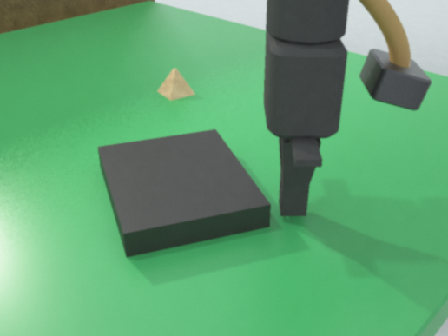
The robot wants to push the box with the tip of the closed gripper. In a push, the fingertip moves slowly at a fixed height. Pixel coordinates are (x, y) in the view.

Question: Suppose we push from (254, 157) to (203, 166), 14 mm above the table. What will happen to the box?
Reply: It slides, and turns counterclockwise by about 5° (seen from above).
